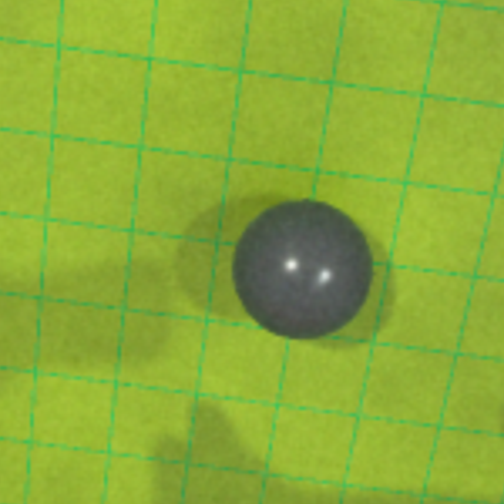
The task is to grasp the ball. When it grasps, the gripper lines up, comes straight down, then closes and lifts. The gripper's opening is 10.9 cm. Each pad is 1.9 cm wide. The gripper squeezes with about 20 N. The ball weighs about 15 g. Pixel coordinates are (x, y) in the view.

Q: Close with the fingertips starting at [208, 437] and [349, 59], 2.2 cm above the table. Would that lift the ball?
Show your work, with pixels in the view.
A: Way in: clear.
The fingers overlap it by 1.5 cm from their tips.
Width at the pads: 3.5 cm
Once gripped, the pads press on it about 10° from head-on.
Weight: about 15 g
Center of mass: [302, 269], 0.8 cm horizontally from the middle of where it's gripped
The pads can hold that.
Answer: Yes.
